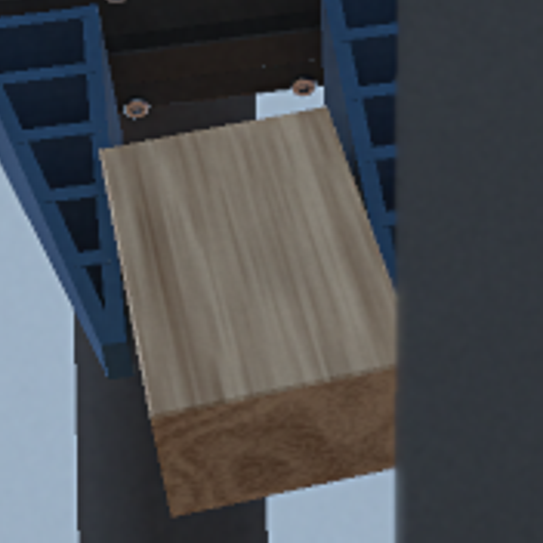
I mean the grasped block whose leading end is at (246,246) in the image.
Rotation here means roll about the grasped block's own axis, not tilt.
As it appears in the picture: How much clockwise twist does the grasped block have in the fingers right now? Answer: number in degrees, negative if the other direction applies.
-5
